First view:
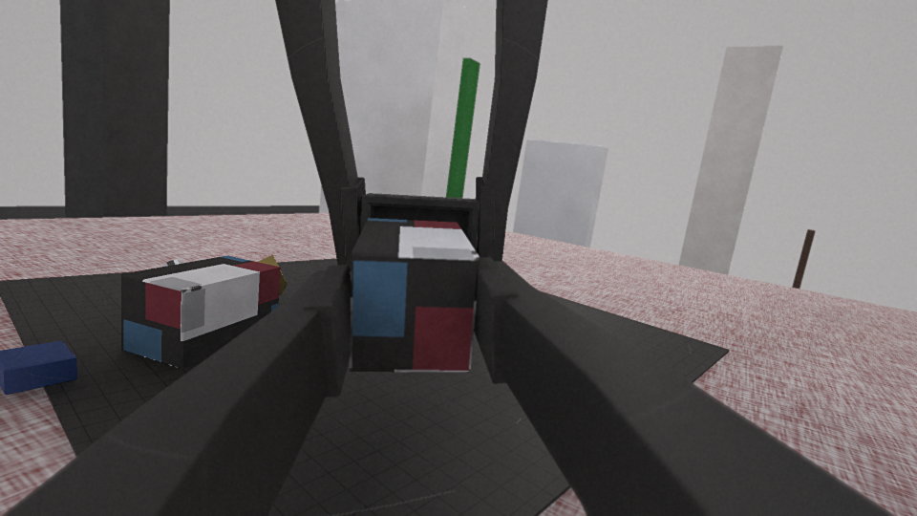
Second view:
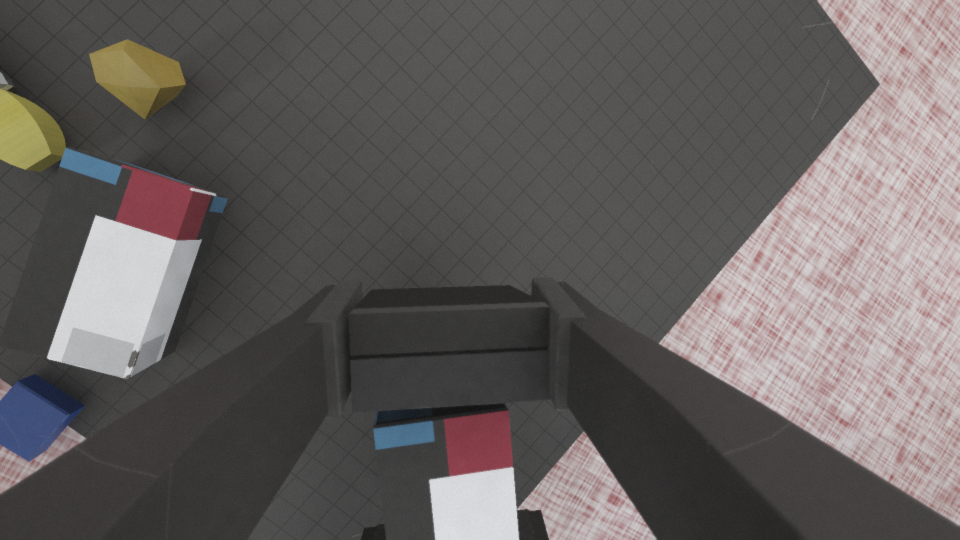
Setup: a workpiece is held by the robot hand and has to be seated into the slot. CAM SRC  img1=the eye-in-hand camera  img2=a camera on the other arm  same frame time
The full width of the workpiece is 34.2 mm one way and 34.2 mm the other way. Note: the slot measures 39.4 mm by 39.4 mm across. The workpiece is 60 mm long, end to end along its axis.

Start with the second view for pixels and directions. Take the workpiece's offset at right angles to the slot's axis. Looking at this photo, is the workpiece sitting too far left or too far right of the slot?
It's sitting too far left.
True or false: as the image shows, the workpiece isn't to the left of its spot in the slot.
False
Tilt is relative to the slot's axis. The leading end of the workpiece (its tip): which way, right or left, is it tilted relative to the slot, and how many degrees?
Left, 3.9°
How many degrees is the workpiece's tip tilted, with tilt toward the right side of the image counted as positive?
-3.9°
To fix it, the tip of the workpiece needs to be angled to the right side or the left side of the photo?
It needs to be angled to the right side.
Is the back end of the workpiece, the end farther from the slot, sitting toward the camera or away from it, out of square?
Away from it
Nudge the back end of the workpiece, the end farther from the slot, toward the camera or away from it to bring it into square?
Toward the camera
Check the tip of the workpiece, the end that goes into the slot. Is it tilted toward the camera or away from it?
Toward the camera
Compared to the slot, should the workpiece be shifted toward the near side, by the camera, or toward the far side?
Toward the near side, 1.5 mm.
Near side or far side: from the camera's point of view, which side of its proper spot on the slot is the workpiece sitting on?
Far side
